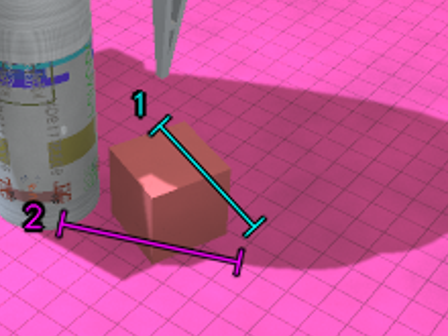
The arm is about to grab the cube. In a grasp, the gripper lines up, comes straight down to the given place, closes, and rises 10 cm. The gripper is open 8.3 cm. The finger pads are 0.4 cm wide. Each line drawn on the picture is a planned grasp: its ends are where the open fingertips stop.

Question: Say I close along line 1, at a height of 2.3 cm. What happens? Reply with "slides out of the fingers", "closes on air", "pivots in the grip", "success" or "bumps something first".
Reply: success
